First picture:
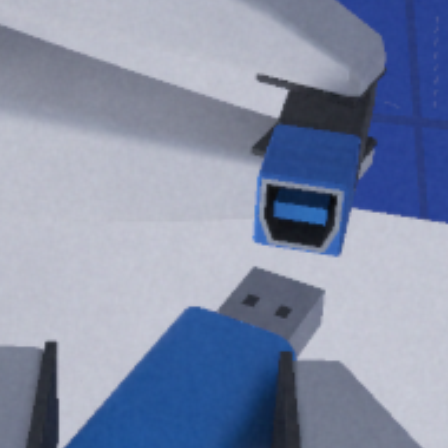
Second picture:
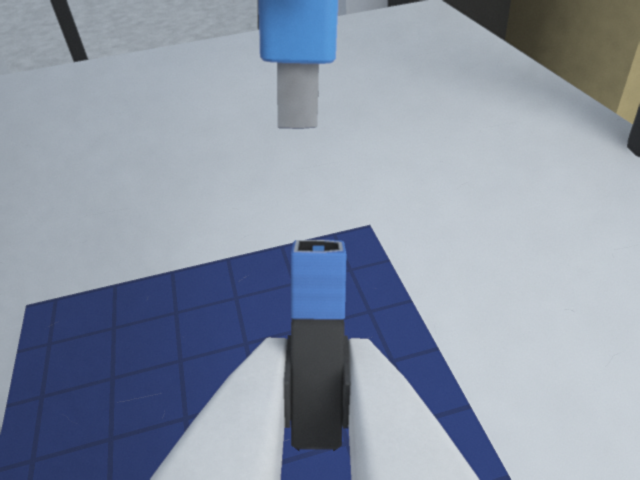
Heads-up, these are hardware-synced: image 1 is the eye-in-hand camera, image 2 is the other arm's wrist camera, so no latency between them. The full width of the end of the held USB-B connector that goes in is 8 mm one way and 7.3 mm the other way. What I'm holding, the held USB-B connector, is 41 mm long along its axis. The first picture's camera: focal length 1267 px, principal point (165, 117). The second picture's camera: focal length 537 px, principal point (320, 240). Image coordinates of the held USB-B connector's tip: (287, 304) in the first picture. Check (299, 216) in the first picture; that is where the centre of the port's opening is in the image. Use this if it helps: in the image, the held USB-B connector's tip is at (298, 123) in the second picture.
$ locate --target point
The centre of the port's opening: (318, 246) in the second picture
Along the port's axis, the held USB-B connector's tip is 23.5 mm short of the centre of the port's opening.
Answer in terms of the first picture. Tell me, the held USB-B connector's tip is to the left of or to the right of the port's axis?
Right

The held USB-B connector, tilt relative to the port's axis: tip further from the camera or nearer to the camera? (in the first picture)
Nearer

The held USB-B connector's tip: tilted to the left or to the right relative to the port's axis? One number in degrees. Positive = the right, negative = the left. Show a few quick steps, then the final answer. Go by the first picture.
Tip at (287, 304)
20 mm back along its center line: (199, 420)
If it were straight, that would be at (252, 433)
The difference has a component of 54.8 px to the left
At about 10.98 px/mm, that's 54.8 / 10.98 = 5.0 mm
Its back end leans asin(5.0 / 20) = 14° that way, so its tip points to the right
So: 14

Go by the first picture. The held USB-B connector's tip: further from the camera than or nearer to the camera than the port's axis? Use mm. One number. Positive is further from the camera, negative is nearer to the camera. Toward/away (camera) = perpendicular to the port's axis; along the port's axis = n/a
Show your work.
The first picture: tip at (287, 304), port at (299, 216)
The second picture: tip at (298, 123), port at (318, 246)
Let g be the gap along the axis, d the offset away from the first picture's camera, and s the offset to the right in the first picture
s ≈ 1.4 mm
In the first picture it looks 9.2 mm out along the axis: 0.55 g + 0.84 d - 0.01 s = 9.2
In the second picture it looks 23.3 mm out along the axis: 0.97 g - 0.03 d + 0.24 s = 23.3
Solving: g = 23.5 mm, d = -4.4 mm
So: -4.4
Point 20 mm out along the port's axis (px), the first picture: (271, 313)
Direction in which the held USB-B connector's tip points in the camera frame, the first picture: [0.48, -0.42, 0.77]
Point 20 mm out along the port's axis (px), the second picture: (319, 142)
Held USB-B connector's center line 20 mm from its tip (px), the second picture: (299, 9)
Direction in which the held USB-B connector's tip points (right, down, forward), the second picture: [-0.03, 0.88, 0.47]
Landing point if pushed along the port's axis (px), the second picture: (297, 243)
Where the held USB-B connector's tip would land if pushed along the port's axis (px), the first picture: (318, 190)
